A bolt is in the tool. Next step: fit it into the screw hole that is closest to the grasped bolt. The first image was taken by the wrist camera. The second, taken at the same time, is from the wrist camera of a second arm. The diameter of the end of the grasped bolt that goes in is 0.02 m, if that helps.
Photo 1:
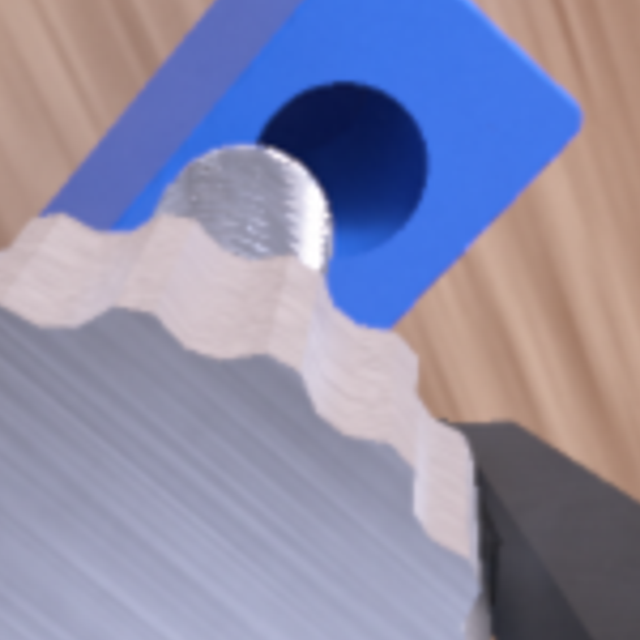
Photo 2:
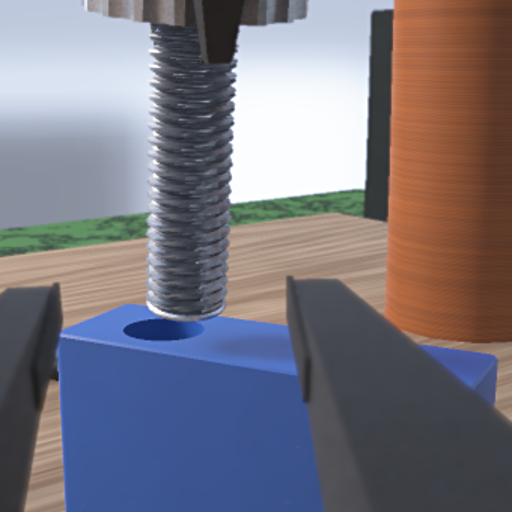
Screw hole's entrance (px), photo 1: (339, 172)
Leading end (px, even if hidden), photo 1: (245, 229)
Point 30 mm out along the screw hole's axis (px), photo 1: (376, 257)
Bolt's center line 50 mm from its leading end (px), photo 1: (177, 423)
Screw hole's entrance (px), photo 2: (163, 329)
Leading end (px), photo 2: (186, 305)
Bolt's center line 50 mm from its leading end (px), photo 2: (192, 100)
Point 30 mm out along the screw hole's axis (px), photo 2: (161, 212)
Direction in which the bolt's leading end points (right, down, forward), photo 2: [-0.04, 0.90, 0.43]
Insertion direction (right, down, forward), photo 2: [0.00, 0.96, 0.27]
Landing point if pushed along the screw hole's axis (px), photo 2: (186, 340)
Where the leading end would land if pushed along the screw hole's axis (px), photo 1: (240, 206)
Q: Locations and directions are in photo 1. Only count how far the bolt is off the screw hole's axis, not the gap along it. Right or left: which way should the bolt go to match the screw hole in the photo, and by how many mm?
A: Right, 12 mm
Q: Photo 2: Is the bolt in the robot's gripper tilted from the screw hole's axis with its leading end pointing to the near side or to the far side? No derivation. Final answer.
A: Far side
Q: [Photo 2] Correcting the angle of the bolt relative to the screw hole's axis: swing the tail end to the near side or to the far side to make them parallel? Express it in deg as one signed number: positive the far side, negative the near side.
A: 10
